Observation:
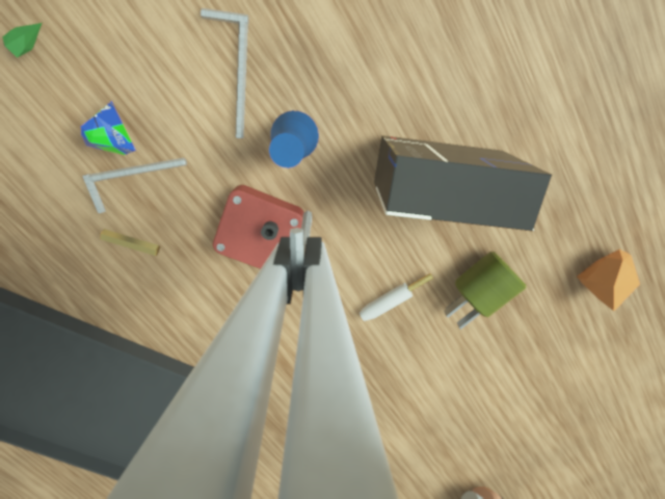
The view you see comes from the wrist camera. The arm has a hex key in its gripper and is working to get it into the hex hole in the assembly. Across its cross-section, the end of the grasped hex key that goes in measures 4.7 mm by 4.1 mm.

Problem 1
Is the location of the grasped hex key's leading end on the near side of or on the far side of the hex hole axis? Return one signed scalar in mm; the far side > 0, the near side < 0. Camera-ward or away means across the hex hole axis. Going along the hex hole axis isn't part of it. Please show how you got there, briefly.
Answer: Tip at (307, 214), hex hole at (269, 232)
Gap along the axis ≈ 29.1 mm
Pushed straight in, it lands at (310, 197)
Its miss has a component of 45.5 px to the near side
Scale that way ≈ 1.67 px/mm
Offset = 45.5 / 1.67 = 27.2 mm
Answer: -27.2
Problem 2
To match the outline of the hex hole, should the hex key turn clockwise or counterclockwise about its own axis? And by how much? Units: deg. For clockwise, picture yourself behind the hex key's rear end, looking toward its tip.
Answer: Unclear from this view: probably between 45 deg clockwise and 12 deg clockwise. I'd look again from closer, or from another side.
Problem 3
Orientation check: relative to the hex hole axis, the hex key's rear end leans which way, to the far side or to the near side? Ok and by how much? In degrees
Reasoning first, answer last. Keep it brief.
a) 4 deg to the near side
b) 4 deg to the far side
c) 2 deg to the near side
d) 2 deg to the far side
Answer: If it were straight, the hex key would be seen about 20° from end-on
It's seen about 24° from end-on
Its rear end leans 24 - 20 = 4° to the far side, so its tip points to the near side
Answer: b
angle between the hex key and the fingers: 5 deg
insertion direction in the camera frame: [-0.01, -0.40, 0.92]
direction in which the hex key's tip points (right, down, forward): [0.00, -0.47, 0.88]
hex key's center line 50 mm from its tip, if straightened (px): (300, 259)
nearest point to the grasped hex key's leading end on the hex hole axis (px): (261, 254)
